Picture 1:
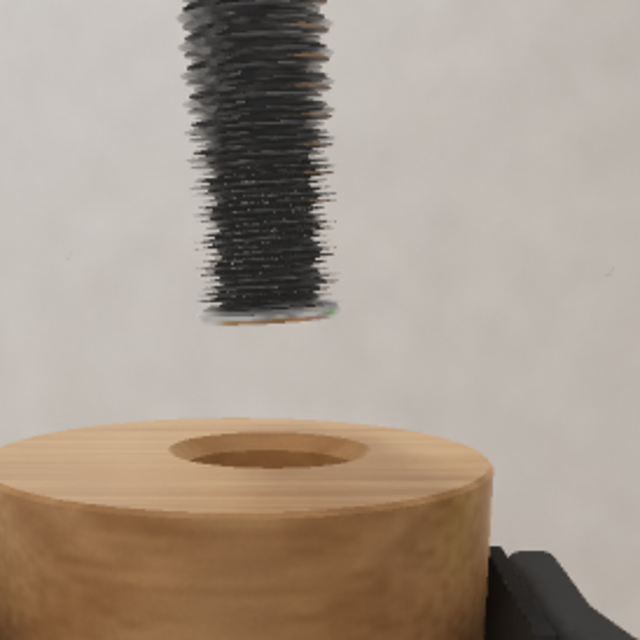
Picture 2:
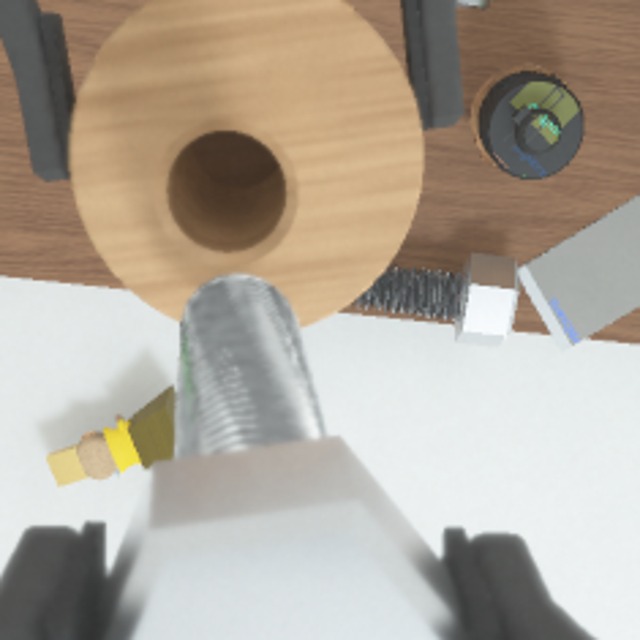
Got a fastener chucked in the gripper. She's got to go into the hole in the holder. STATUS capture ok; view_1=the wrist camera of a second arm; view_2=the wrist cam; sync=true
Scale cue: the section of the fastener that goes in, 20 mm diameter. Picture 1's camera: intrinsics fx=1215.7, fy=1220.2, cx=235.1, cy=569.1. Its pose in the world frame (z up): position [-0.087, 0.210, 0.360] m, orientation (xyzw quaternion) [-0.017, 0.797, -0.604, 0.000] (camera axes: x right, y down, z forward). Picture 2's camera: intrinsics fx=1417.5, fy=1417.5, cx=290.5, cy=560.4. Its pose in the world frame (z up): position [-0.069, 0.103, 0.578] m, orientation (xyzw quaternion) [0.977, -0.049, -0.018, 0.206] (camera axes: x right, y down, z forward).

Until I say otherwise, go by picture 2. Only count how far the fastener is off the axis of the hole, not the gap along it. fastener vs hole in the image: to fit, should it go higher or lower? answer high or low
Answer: high

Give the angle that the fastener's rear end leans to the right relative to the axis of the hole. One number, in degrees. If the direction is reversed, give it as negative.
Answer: +3.4

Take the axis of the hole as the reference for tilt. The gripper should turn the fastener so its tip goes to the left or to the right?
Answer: So the tip goes to the right.

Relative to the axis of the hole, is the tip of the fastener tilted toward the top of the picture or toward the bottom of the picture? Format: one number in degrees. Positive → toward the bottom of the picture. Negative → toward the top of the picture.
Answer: -0.3

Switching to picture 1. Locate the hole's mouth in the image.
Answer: x=269, y=448

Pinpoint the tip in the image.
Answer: x=269, y=319

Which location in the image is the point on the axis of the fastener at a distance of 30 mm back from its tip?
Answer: x=257, y=79

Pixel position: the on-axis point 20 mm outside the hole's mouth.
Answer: x=270, y=278

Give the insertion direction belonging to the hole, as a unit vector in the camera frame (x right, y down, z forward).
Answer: [0.00, 0.96, 0.27]

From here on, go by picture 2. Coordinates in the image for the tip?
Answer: x=238, y=330

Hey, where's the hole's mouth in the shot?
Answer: x=226, y=194

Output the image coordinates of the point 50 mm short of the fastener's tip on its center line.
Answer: x=249, y=426

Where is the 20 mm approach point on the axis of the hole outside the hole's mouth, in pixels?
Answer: x=221, y=215

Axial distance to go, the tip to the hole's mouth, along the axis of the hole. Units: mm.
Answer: 14 mm

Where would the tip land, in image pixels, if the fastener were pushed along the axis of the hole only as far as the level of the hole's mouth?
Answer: x=240, y=310

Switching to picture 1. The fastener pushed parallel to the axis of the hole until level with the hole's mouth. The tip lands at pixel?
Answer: x=268, y=422
